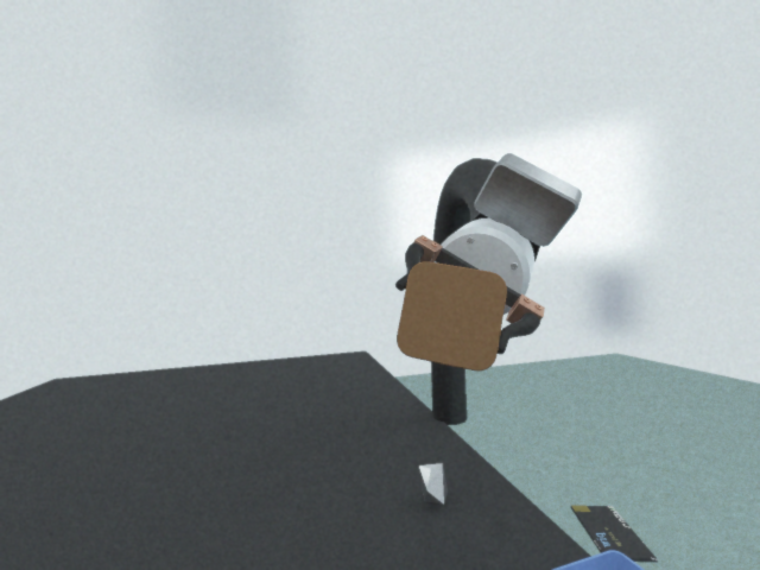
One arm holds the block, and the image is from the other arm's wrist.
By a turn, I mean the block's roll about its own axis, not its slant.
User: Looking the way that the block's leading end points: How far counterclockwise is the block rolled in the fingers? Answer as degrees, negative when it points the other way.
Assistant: -23

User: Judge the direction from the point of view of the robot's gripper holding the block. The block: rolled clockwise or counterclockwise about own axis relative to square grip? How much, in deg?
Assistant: clockwise, 23°
